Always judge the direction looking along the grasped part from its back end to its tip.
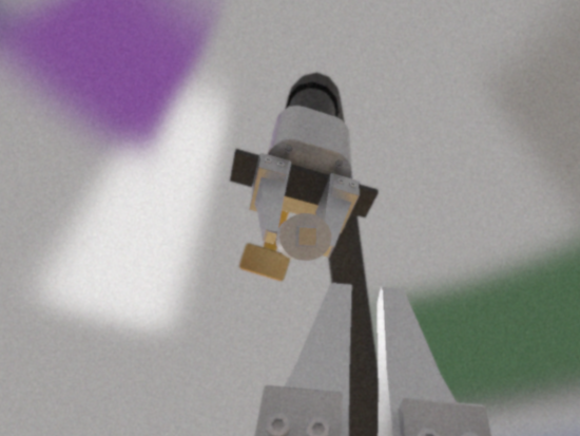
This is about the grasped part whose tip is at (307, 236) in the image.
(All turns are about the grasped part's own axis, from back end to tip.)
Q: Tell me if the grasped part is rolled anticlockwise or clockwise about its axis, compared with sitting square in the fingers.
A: clockwise
